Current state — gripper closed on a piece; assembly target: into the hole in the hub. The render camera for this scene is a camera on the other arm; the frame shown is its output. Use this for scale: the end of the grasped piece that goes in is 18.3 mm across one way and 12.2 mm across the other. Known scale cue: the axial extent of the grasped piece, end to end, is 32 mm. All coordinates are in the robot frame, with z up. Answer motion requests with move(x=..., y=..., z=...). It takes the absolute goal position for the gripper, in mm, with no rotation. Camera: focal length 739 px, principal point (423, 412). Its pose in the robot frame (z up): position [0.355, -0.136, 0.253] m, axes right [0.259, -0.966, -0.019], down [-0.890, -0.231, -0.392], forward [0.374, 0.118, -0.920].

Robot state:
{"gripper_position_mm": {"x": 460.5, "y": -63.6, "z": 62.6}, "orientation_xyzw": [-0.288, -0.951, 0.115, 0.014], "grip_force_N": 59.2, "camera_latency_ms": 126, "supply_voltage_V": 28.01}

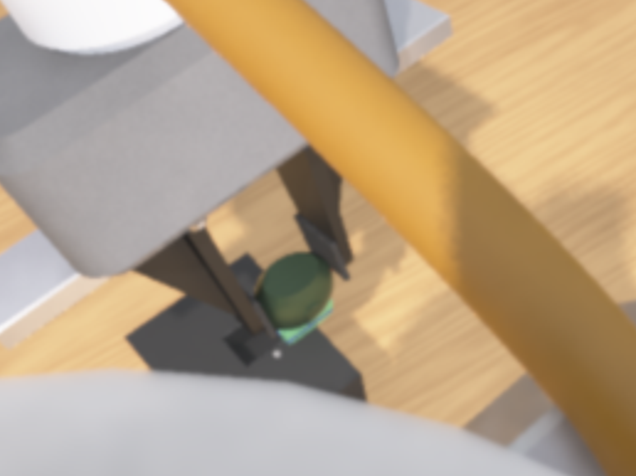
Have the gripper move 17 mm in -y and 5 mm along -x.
move(x=455.5, y=-80.6, z=62.6)
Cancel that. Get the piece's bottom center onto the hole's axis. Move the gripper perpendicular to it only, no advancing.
move(x=453.9, y=-51.0, z=62.6)
